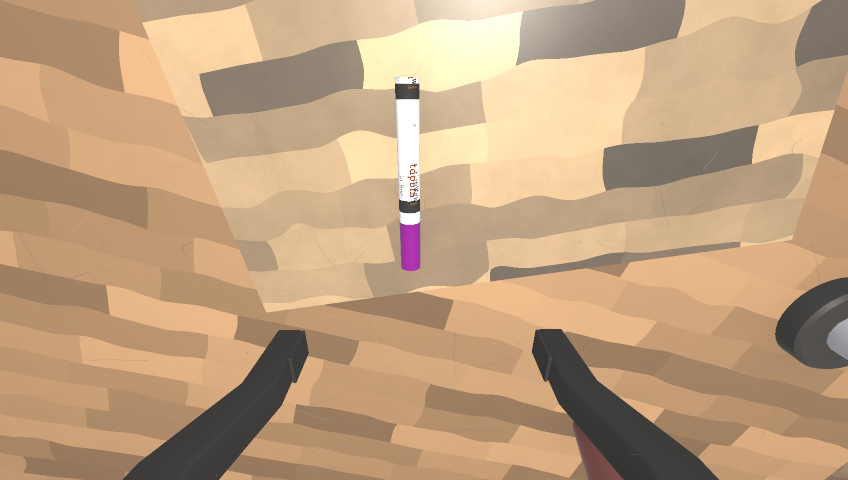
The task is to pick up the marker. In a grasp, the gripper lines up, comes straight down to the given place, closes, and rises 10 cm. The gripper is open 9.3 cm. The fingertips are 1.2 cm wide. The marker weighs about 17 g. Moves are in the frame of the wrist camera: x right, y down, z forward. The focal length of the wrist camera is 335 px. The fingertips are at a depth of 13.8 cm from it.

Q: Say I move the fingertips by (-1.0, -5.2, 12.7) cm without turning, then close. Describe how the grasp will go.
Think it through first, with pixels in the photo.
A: Open fingertips: (350, 227) and (467, 227)
Their height above the table: 0.5 cm
Way in: clear.
The fingers overlap it by 1.1 cm from their tips.
Width at the pads: 1.5 cm
Once gripped, the pads press on it head-on.
Weight: about 17 g
Center of mass: (409, 183), 3.6 cm horizontally from the middle of where it's gripped
The pads can hold that.
Answer: It's held firmly, and lifts cleanly.

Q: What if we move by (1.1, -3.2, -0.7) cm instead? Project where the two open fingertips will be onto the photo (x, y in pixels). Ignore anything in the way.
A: (328, 264) and (565, 263)

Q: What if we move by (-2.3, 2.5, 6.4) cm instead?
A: (306, 351) and (460, 350)

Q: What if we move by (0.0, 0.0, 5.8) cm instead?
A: (342, 311) and (500, 310)
